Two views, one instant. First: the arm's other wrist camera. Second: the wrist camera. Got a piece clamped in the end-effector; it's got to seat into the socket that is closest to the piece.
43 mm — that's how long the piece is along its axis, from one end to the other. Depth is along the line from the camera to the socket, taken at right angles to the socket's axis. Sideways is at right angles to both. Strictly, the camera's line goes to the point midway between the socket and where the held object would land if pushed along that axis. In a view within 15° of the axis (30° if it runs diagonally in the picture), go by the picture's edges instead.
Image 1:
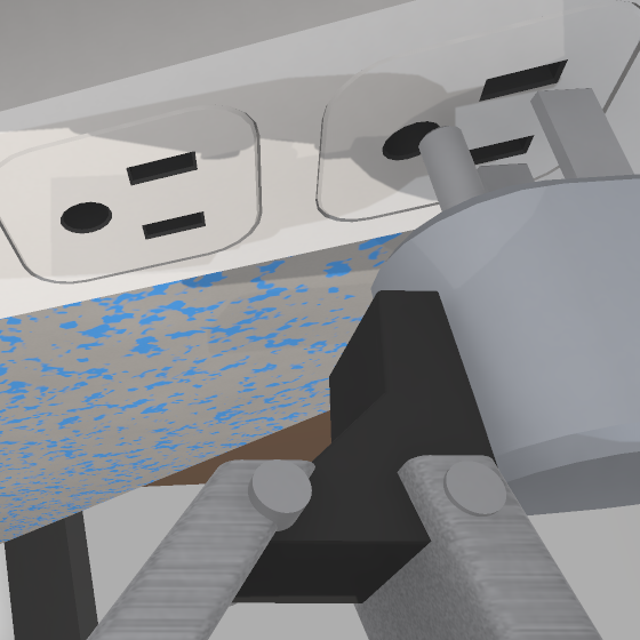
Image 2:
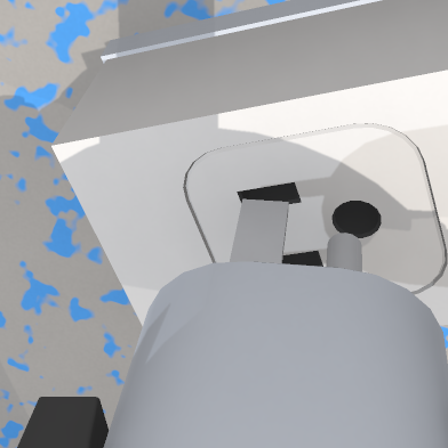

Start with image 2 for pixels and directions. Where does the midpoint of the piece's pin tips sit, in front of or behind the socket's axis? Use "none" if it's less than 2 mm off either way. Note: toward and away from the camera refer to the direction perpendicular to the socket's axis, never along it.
none
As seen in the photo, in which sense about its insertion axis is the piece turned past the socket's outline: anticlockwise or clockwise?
clockwise
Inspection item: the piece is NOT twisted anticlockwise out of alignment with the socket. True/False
True
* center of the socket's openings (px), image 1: (462, 129)
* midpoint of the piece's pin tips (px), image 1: (486, 134)
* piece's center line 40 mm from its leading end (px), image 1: (615, 450)
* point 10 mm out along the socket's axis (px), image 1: (489, 196)
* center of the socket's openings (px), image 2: (316, 225)
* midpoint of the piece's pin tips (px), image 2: (302, 240)
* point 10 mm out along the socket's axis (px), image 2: (312, 280)
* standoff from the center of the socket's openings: 1.9 mm
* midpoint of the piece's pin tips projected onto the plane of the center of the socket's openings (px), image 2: (303, 231)
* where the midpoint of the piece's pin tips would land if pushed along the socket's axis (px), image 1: (481, 122)
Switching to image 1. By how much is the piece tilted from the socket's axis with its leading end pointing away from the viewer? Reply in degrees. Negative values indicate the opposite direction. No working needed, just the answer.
0
